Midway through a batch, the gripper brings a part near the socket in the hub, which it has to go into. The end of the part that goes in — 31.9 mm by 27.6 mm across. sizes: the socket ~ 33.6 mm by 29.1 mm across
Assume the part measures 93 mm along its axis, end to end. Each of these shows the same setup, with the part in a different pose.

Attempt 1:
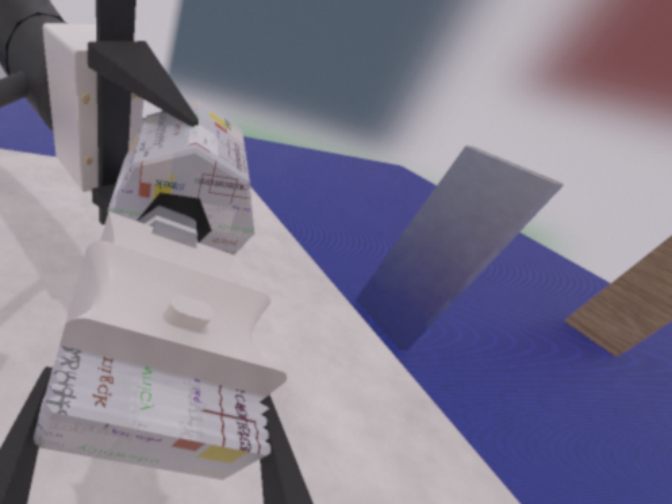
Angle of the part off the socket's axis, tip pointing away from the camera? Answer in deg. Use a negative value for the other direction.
0
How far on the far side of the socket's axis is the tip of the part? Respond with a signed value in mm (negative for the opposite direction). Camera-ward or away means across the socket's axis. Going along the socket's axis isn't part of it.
-2
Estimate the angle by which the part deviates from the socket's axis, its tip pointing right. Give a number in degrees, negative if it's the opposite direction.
-3
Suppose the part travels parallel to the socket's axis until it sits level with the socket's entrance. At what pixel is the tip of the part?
(165, 219)
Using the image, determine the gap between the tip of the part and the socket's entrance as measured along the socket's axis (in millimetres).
10

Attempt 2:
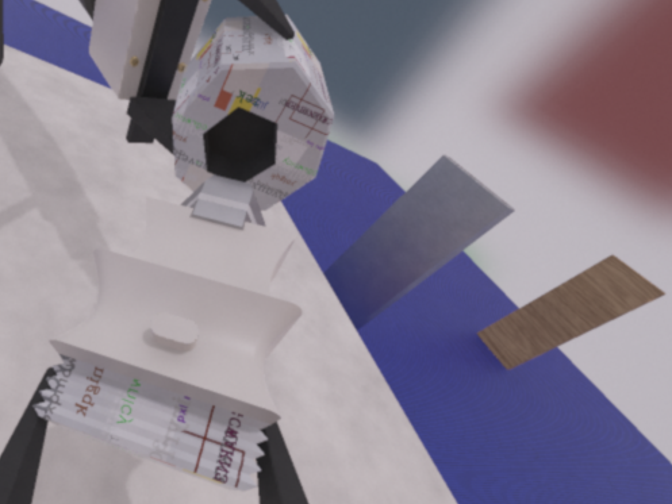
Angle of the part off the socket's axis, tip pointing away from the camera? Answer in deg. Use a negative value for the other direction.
-9
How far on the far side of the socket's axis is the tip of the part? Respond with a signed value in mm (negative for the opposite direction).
2
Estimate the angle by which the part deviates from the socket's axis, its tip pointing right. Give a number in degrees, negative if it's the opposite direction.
12
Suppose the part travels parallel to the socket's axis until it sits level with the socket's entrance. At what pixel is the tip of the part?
(229, 154)
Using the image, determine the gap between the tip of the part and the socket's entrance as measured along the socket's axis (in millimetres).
33

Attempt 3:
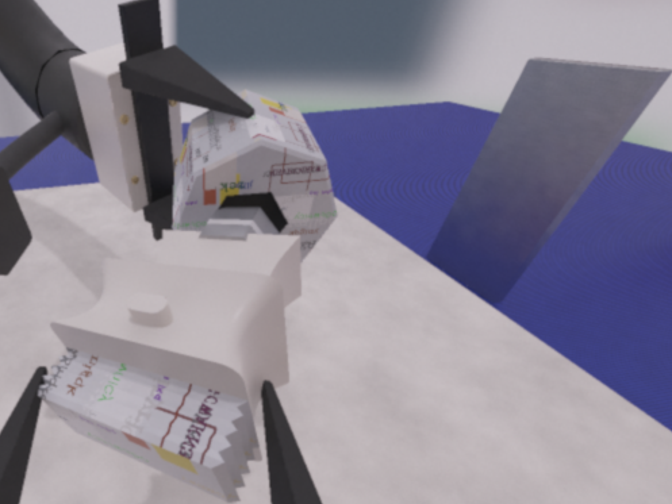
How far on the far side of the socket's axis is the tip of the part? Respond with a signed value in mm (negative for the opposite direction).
-2
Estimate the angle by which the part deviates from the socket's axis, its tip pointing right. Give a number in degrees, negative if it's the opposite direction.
25
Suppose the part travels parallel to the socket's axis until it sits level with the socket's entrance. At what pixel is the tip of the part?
(244, 221)
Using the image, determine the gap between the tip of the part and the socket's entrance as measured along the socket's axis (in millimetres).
7

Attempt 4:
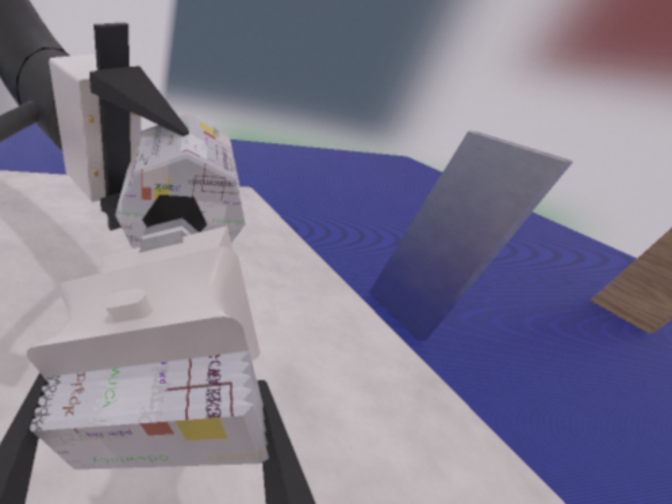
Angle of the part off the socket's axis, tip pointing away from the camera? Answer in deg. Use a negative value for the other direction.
3
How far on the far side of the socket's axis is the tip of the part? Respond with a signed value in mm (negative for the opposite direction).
-8
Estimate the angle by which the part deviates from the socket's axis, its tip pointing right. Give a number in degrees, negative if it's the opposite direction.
3
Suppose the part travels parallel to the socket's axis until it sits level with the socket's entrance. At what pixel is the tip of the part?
(177, 207)
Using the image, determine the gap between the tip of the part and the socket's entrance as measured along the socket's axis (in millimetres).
31

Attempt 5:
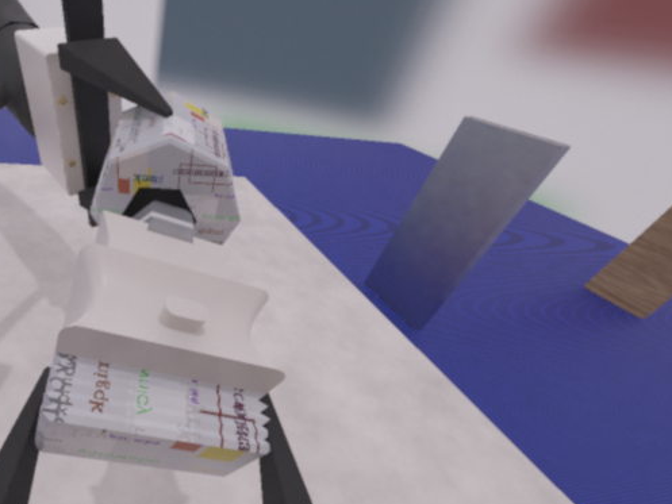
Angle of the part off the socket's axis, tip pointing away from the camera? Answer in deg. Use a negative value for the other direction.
-2
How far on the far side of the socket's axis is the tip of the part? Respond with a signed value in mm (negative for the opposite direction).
-2
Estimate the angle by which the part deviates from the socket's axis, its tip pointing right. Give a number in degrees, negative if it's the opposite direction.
-1
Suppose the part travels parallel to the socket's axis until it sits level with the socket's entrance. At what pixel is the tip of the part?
(162, 215)
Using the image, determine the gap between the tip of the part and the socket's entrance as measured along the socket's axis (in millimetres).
9

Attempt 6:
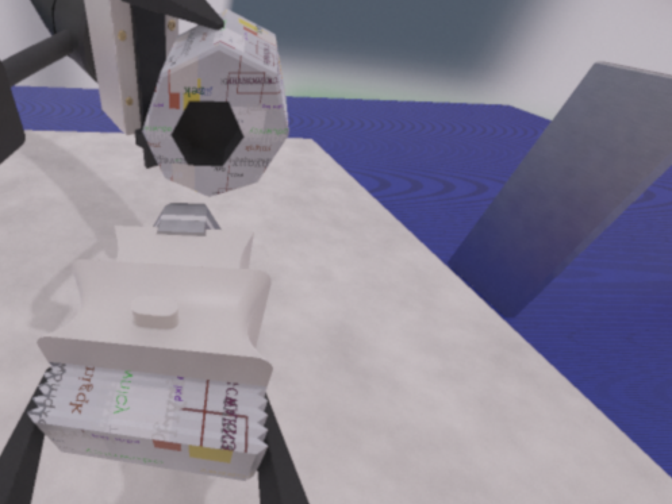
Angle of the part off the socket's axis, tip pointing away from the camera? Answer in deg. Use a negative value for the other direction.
0
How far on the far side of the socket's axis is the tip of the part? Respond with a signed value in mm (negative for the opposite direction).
15
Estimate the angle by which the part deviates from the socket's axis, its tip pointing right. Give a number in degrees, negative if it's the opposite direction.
0
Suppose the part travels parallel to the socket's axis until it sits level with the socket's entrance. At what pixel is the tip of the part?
(200, 165)
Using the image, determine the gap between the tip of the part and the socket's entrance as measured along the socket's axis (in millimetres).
48

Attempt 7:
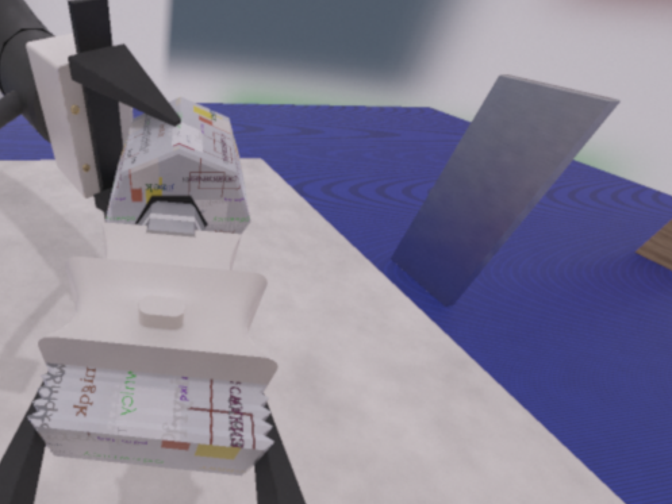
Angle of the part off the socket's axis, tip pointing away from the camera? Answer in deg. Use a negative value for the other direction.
0
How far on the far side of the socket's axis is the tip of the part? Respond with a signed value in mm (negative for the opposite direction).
-9
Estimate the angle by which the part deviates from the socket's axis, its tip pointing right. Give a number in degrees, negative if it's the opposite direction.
2
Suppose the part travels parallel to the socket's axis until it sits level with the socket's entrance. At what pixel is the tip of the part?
(173, 207)
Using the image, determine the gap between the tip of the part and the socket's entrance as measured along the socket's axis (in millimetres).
14

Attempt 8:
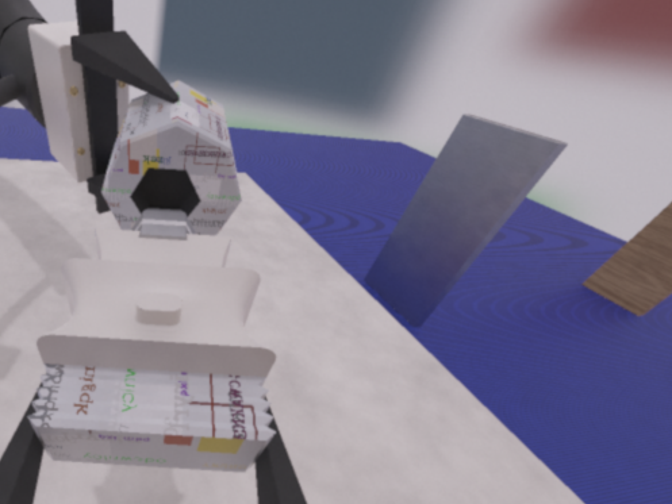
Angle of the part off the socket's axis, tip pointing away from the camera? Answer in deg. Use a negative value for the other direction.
0
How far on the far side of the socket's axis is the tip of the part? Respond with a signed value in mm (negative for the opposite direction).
0
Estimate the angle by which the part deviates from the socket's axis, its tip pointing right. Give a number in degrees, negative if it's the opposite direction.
0
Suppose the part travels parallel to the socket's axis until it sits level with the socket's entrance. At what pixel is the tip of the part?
(165, 198)
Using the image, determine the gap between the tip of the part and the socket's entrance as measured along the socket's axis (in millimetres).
27
